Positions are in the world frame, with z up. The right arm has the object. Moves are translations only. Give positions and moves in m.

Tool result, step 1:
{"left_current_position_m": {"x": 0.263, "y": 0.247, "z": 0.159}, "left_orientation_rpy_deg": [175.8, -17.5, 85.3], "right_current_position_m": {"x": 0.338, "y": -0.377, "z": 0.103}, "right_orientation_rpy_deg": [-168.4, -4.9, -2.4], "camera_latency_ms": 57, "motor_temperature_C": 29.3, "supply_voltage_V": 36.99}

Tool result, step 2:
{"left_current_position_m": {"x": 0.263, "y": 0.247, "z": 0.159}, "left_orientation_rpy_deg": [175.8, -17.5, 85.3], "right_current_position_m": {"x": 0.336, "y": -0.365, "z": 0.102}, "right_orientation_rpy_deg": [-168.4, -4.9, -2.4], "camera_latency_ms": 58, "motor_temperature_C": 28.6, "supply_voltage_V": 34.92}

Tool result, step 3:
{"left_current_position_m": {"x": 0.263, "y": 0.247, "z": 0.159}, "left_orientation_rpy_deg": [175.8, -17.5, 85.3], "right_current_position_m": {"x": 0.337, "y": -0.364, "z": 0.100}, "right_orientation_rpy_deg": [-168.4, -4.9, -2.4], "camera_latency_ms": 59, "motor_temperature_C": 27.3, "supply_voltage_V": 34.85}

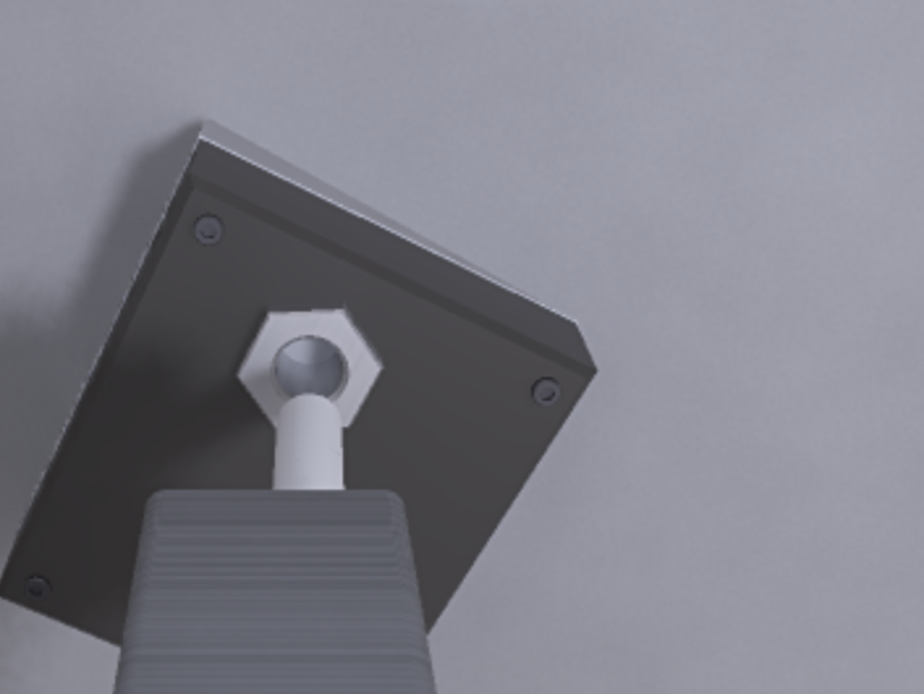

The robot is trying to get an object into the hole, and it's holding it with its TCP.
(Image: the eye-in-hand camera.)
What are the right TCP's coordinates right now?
{"x": 0.337, "y": -0.364, "z": 0.100}
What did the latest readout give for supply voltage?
34.85 V
